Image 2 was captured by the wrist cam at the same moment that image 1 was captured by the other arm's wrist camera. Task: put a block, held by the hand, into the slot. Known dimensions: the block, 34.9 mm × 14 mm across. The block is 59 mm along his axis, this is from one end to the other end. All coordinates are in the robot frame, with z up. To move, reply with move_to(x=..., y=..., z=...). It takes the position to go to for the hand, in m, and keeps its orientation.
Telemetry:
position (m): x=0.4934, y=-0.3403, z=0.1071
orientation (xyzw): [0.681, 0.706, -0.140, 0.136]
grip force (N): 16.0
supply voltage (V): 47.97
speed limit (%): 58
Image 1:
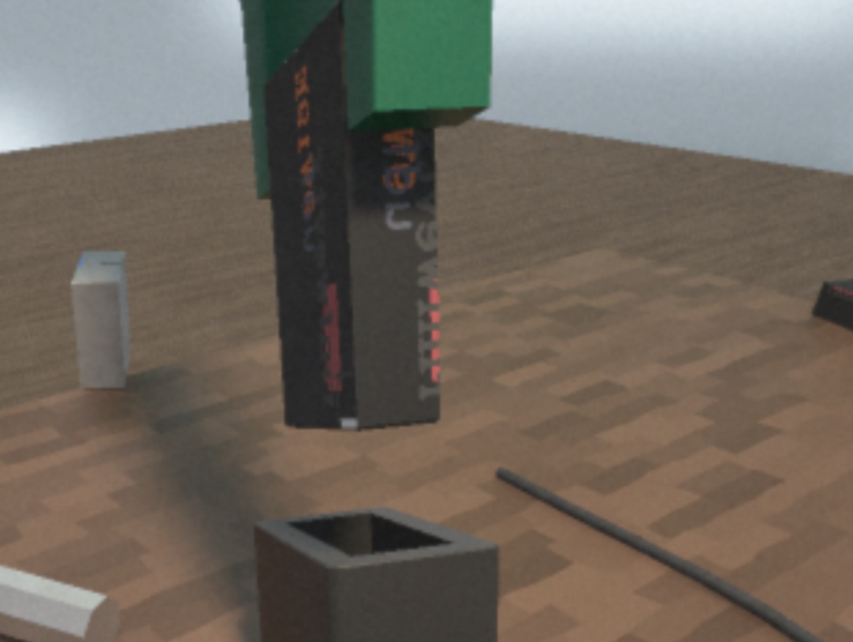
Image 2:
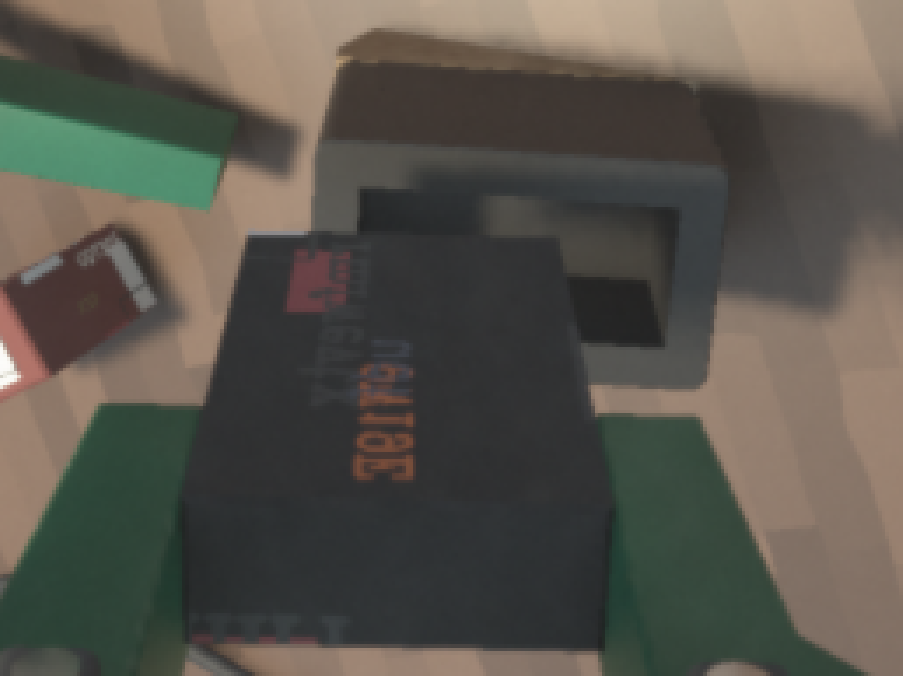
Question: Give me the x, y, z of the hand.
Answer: x=0.4934, y=-0.3403, z=0.1071
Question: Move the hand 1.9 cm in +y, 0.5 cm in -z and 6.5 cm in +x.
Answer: move_to(x=0.5584, y=-0.3213, z=0.1021)
